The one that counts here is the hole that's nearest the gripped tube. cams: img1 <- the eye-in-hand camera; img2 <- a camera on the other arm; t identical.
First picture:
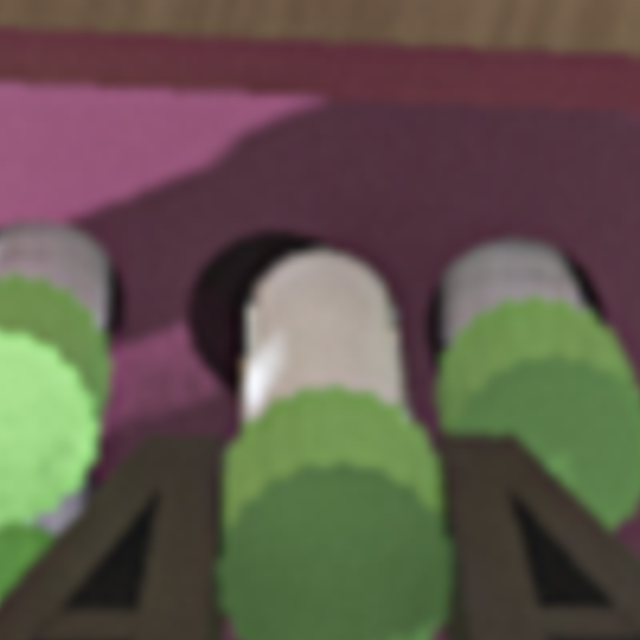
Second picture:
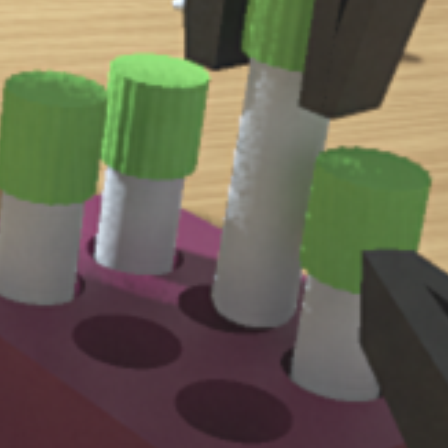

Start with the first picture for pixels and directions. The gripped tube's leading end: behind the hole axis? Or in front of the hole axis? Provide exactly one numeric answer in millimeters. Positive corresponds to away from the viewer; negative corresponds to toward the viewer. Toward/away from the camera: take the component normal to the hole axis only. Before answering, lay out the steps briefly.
The first picture: tip at (320, 318), hole at (275, 317)
The second picture: tip at (252, 309), hole at (229, 308)
Let g be the gap along the axis, d the offset away from the first picture's camera, and s the offset to the right in the first picture
s ≈ 3.2 mm
In the first picture it looks 0.0 mm out along the axis: 0.3 g + 0.95 d - 0.03 s = 0.0
In the second picture it looks 0.4 mm out along the axis: 0.9 g - 0.35 d - 0.27 s = 0.4
Solving: g = 1.3 mm, d = -0.3 mm
Final answer: -0.3
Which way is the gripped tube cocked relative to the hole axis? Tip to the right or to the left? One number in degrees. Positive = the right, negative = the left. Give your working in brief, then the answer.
Tip at (320, 318)
30 mm back along its center line: (330, 473)
If it were straight, that would be at (325, 473)
The difference has a component of 4.5 px to the right
At about 17.22 px/mm, that's 4.5 / 17.22 = 0.3 mm
Its tail end leans asin(0.3 / 30) = 1° that way, so its tip points to the left
Final answer: -1
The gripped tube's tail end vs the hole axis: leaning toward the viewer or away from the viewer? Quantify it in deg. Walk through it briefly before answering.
If it were straight, the gripped tube would be seen about 17° from end-on
It's seen about 17° from end-on
Its tail end leans 17 - 17 = 0°
Final answer: 0°
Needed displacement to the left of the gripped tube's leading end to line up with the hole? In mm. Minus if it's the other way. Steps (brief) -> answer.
Tip at (320, 318), hole at (275, 317)
Gap along the axis ≈ 1.3 mm
Pushed straight in, it lands at (320, 313)
Its miss has a component of 45.1 px to the right
Scale that way ≈ 14.16 px/mm
Offset = 45.1 / 14.16 = 3.2 mm
Final answer: 3.2
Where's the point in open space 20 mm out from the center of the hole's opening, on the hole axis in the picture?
(272, 413)
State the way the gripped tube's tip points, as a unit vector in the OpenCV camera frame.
[0.01, -0.20, 0.98]
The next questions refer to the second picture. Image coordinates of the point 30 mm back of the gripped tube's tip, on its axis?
(292, 74)
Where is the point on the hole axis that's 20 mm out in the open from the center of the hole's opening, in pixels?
(253, 155)
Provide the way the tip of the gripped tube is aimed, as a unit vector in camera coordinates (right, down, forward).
[-0.11, 0.95, 0.29]
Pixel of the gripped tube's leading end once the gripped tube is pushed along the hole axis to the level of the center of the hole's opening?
(250, 318)
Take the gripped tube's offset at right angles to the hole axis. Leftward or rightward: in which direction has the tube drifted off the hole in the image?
Rightward
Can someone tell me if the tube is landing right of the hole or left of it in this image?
It's landing right of it.
